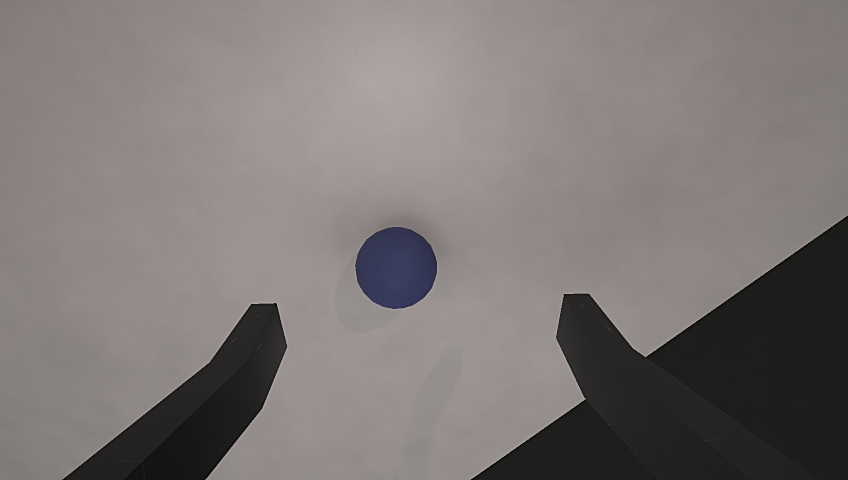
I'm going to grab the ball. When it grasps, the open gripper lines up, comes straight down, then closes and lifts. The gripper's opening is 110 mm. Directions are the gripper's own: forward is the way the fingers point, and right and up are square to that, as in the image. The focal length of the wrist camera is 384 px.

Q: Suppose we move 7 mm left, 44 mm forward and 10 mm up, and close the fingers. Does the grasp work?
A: Yes

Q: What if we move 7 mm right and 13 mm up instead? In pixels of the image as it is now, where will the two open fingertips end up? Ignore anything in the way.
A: [293, 298] and [582, 289]

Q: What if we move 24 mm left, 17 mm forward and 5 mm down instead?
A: [242, 310] and [491, 302]

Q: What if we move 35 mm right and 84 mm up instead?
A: [347, 97] and [719, 88]

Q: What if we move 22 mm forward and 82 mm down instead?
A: [323, 416] and [524, 409]

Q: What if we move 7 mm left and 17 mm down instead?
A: [273, 357] and [537, 348]

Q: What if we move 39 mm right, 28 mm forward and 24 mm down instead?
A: [388, 323] and [611, 316]

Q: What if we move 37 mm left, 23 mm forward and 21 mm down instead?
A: [226, 330] and [458, 322]

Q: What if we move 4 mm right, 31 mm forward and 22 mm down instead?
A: [317, 318] and [539, 311]
